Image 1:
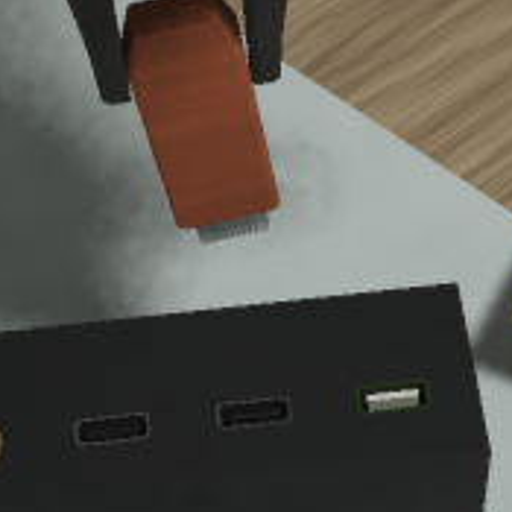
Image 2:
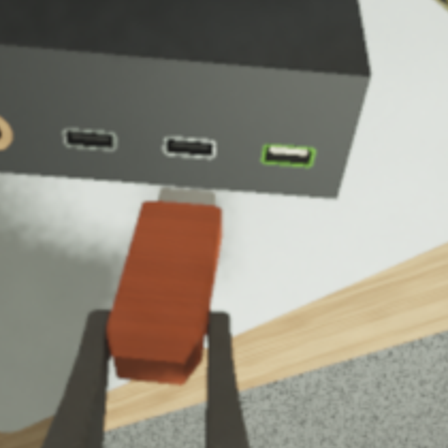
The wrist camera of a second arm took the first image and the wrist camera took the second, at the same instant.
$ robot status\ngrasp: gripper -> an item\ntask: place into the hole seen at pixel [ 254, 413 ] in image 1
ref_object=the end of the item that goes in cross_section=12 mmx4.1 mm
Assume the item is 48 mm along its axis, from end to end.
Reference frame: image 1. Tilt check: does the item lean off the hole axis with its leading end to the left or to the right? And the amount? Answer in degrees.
5° right
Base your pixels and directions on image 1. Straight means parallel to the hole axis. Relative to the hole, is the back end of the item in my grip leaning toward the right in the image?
No
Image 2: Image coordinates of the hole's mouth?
(189, 147)
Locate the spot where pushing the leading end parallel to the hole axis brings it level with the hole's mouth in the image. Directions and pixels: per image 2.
(195, 99)
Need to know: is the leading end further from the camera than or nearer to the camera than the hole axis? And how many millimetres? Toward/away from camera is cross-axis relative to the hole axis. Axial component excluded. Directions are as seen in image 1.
14.5 mm further
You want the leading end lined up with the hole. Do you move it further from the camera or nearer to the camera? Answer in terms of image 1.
nearer
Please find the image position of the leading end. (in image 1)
(234, 228)
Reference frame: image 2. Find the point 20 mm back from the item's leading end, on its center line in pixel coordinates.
(173, 260)
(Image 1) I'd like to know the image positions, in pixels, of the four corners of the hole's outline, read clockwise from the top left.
(219, 406), (286, 398), (289, 419), (221, 427)
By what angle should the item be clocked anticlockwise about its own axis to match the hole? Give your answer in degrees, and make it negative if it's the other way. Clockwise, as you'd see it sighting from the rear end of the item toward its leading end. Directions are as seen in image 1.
-4
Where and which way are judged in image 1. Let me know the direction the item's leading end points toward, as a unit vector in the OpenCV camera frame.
[0.08, 0.49, 0.87]
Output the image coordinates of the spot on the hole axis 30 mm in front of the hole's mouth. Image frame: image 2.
(183, 227)
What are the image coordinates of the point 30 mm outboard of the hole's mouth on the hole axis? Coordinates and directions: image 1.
(240, 319)
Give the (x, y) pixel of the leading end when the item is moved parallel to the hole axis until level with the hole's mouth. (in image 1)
(250, 347)
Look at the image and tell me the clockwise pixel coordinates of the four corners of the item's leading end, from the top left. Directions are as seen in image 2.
(159, 186), (215, 190), (215, 205), (161, 201)
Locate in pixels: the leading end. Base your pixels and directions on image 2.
(187, 196)
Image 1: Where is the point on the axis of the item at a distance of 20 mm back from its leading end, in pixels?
(211, 147)
